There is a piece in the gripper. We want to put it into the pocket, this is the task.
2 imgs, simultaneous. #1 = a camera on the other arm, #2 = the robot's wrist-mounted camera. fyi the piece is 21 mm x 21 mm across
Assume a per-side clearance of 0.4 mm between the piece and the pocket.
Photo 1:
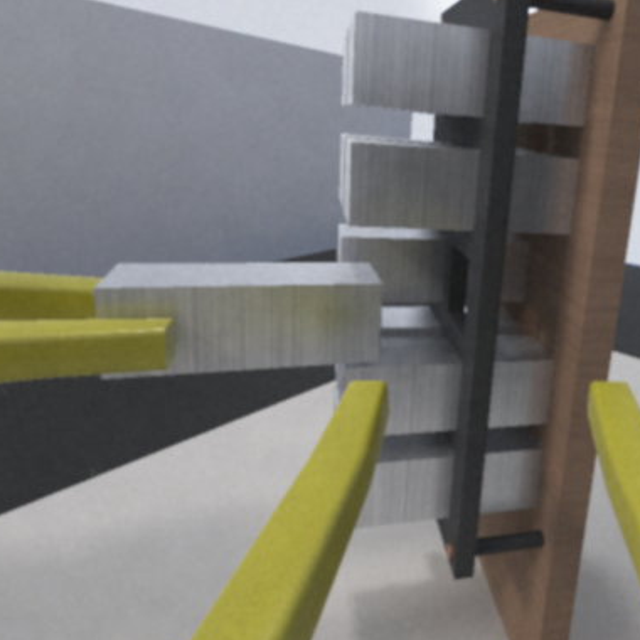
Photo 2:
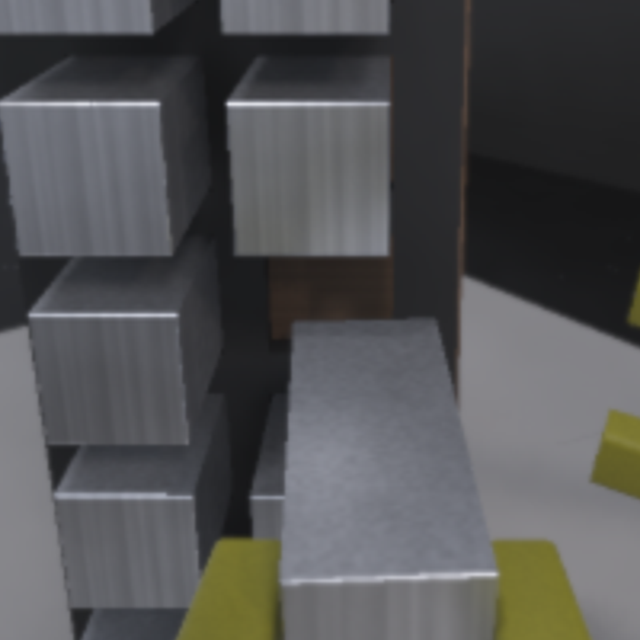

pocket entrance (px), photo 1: [458, 288]
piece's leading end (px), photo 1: [374, 309]
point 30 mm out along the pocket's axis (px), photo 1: [353, 287]
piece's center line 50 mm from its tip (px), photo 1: [166, 316]
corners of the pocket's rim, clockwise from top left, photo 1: [452, 244], [470, 261], [464, 336], [447, 311]
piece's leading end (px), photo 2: [365, 382]
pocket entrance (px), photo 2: [329, 296]
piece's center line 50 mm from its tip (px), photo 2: [383, 590]
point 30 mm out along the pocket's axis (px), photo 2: [317, 373]
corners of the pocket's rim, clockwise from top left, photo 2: [262, 235], [392, 235], [392, 353], [268, 353]
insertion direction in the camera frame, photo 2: [0.01, -0.40, 0.92]
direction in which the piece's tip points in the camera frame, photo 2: [-0.05, -0.40, 0.91]
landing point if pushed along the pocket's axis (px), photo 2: [369, 318]
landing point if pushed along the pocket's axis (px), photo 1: [462, 309]

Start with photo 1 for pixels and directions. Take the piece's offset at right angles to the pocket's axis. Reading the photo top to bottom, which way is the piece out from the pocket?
Toward the bottom

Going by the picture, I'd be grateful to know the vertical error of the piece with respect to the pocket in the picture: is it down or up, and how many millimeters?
Down, 6.0 mm

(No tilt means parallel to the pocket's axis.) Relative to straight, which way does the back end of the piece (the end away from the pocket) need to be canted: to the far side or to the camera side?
Far side

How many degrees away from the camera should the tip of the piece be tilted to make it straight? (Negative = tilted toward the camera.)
-3°

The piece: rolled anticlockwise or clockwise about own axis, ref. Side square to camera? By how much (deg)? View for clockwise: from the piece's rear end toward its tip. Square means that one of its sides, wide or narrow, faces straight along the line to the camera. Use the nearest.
clockwise, 19°

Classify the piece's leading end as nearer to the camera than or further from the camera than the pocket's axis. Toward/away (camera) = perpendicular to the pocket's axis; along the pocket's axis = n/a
nearer
